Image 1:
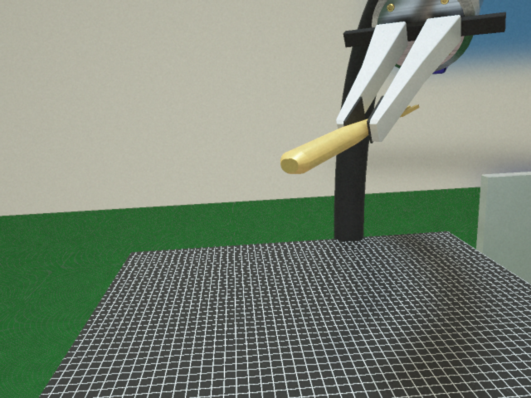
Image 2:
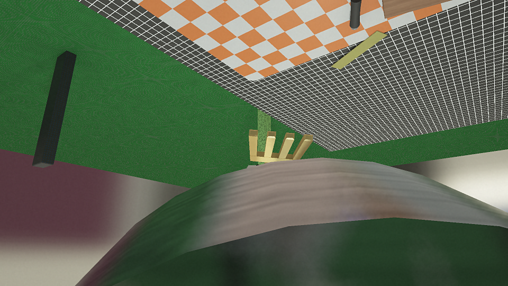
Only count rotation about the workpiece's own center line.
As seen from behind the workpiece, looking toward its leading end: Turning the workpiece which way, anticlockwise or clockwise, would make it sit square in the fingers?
anticlockwise
